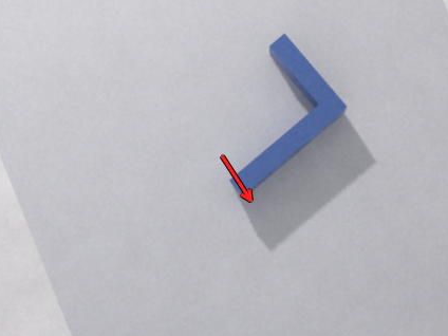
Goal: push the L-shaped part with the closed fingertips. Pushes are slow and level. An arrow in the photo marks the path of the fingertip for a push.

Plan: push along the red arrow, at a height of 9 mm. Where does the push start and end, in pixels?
From (222, 156) to (250, 199)

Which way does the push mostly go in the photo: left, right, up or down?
down

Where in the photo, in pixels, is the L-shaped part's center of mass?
(292, 119)

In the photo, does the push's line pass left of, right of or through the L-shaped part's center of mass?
Left of it

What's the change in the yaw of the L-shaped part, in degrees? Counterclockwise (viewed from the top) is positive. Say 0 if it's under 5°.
16
